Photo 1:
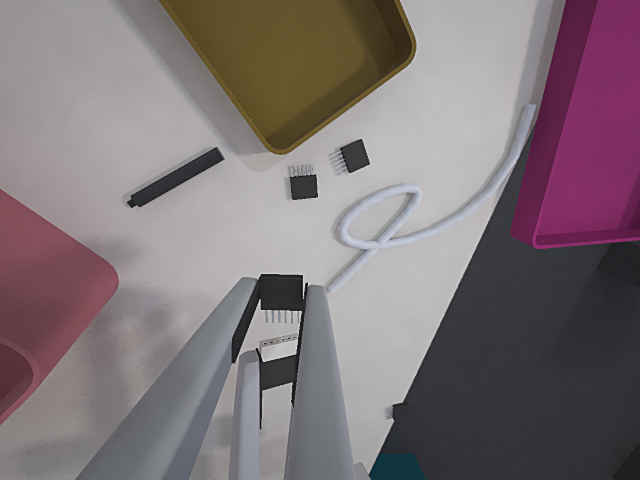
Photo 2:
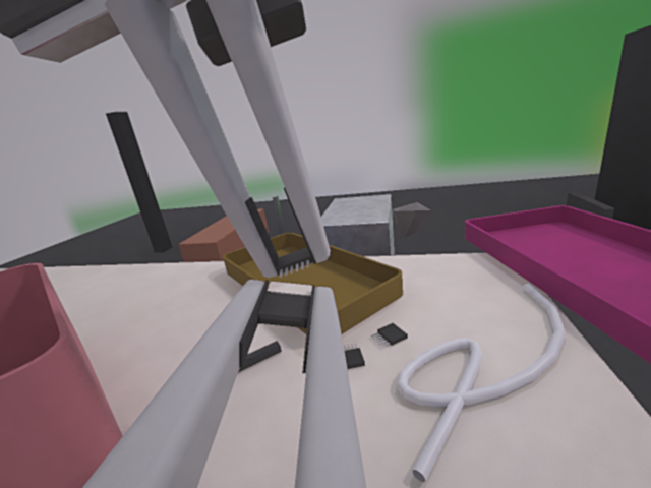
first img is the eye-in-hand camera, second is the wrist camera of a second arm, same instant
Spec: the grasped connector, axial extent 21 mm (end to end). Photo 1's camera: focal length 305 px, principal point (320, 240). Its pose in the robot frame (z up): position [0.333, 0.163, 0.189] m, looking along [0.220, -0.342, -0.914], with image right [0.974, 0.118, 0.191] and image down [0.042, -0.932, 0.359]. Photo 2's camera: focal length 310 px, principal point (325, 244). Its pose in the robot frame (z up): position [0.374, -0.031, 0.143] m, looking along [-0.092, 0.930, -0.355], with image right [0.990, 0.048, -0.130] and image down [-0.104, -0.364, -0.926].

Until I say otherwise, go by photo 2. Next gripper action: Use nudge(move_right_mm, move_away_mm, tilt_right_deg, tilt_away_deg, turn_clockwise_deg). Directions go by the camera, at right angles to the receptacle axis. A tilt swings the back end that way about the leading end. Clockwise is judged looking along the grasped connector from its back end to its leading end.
nudge(0.4, 2.3, 3, -2, -26)
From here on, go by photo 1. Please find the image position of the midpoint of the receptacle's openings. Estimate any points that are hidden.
(280, 340)
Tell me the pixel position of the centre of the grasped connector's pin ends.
(282, 322)
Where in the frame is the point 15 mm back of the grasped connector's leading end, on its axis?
(281, 289)
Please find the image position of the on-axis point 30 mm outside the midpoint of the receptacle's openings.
(282, 276)
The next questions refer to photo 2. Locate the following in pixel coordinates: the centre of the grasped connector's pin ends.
(294, 271)
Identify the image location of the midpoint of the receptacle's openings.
(291, 288)
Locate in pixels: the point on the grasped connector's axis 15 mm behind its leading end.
(295, 258)
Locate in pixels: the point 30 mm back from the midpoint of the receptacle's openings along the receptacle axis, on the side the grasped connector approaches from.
(298, 258)
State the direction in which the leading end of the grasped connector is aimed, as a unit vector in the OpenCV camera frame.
[0.04, 0.33, -0.94]
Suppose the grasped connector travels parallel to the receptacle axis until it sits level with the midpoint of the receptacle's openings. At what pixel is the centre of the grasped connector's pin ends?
(291, 282)
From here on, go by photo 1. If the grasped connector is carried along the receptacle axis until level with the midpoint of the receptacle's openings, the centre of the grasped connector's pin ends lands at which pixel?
(281, 343)
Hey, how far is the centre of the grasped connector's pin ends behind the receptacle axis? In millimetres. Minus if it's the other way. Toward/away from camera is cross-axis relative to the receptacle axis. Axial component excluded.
-2
